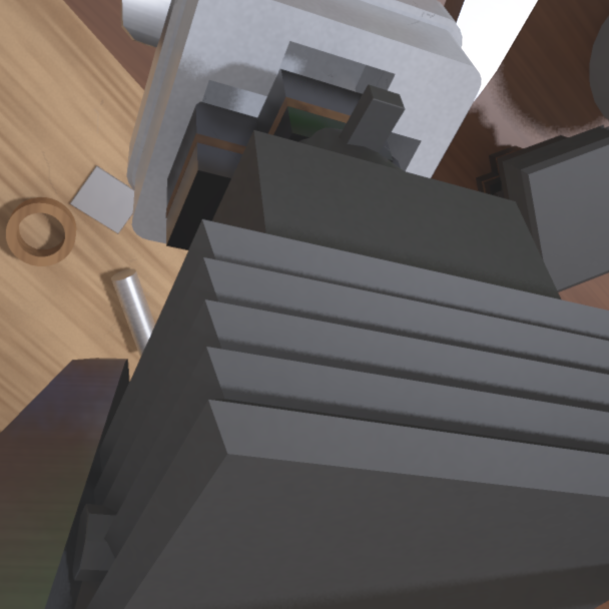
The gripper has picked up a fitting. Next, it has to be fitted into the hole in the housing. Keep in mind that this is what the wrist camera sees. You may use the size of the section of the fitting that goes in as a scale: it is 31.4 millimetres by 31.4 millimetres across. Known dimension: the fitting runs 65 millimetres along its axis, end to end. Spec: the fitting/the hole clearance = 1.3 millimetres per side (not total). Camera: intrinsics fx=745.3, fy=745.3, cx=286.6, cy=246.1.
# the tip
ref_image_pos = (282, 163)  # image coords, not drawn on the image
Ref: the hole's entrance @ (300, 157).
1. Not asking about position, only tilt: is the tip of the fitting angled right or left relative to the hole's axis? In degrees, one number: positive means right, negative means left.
2.1

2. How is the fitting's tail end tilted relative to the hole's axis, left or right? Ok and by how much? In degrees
left, 2.1°

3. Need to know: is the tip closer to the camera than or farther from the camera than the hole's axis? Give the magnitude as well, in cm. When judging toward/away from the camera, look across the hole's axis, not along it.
closer, 0.13 cm

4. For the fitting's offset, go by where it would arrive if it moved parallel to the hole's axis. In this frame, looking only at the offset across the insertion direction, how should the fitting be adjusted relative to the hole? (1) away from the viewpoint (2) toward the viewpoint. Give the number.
1

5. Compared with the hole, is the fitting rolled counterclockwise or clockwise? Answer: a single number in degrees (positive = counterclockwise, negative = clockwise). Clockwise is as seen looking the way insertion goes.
-1.3

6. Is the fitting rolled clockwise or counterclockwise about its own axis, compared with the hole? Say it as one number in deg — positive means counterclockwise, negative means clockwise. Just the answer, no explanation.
-1.3

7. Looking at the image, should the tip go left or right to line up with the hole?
right

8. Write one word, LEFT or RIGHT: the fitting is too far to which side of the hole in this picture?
LEFT

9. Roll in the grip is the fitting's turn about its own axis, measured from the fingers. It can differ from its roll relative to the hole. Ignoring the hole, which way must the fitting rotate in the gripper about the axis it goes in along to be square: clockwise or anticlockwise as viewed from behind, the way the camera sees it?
anticlockwise

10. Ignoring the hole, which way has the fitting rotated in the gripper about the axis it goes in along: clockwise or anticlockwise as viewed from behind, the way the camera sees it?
clockwise

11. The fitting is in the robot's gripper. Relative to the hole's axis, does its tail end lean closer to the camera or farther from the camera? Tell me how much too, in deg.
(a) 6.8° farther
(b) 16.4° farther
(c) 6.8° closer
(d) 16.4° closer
a

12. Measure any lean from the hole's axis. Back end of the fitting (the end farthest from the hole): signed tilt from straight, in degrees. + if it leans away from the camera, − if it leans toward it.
6.8°
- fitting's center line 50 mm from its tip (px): (330, 472)
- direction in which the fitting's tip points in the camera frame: [-0.10, -0.71, 0.70]
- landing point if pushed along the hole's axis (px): (280, 154)

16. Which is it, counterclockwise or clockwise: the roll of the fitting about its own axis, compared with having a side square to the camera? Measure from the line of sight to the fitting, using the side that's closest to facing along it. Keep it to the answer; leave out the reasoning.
clockwise
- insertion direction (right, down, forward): [-0.12, -0.62, 0.78]
